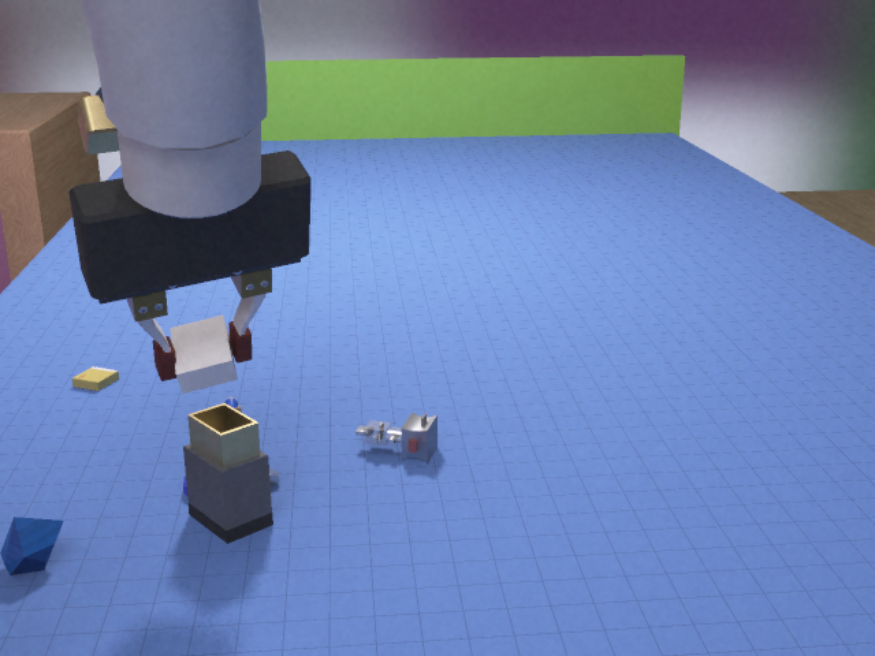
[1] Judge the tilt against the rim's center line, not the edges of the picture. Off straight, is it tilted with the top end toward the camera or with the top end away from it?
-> Top toward
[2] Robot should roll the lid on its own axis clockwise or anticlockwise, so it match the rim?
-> anticlockwise
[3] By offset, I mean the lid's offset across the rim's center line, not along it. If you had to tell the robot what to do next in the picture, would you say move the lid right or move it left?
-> I'd say move it right.
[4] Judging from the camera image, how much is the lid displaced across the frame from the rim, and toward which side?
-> 7 mm toward the left
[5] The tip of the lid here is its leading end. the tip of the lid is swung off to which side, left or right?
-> right
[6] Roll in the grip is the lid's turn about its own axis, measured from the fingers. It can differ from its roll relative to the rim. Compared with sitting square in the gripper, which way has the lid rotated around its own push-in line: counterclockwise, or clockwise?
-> It has rotated clockwise, by 11 degrees.
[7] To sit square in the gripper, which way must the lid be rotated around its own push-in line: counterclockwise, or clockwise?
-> It must be rotated counterclockwise, by 11 degrees.
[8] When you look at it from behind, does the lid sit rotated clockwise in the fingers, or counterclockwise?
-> clockwise
